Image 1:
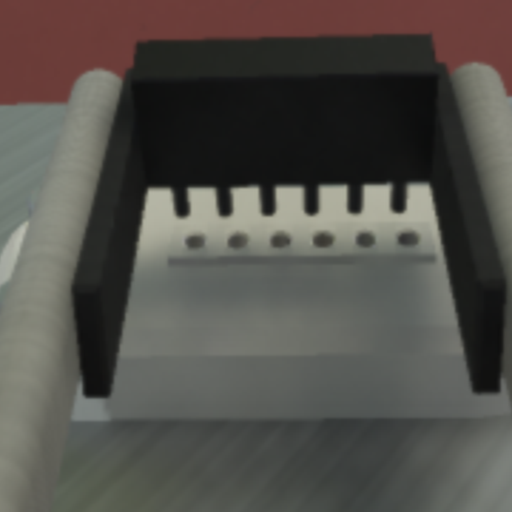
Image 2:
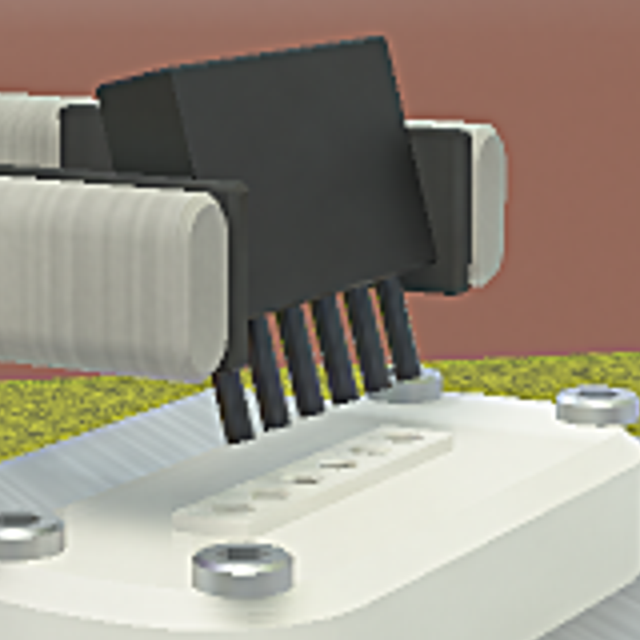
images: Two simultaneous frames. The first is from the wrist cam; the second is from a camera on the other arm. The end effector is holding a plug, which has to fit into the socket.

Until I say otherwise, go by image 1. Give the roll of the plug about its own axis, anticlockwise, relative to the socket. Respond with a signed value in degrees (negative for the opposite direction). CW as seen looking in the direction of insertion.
0.1
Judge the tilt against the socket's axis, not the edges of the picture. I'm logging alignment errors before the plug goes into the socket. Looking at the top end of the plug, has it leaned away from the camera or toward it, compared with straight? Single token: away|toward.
toward
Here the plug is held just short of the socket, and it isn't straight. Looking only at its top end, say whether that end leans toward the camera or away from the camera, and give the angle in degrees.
Toward the camera, 15.5°
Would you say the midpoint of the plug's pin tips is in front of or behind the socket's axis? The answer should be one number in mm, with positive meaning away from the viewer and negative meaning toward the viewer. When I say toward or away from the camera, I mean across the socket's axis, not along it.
0.0
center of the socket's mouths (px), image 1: (301, 238)
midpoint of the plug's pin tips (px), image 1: (290, 209)
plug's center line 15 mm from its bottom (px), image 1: (286, 123)
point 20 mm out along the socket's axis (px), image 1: (297, 93)
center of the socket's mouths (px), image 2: (320, 471)
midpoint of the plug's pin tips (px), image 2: (329, 408)
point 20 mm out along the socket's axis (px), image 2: (322, 190)
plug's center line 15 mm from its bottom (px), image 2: (281, 202)
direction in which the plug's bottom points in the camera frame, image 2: [0.23, 0.97, -0.02]
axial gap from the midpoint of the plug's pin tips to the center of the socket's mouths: 4.3 mm
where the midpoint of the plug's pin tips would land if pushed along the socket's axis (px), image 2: (329, 467)
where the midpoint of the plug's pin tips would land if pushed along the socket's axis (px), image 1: (290, 238)
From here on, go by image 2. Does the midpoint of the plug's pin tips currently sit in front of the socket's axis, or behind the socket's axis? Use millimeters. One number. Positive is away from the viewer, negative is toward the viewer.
1.1
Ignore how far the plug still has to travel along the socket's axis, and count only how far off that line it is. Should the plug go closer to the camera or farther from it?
Closer
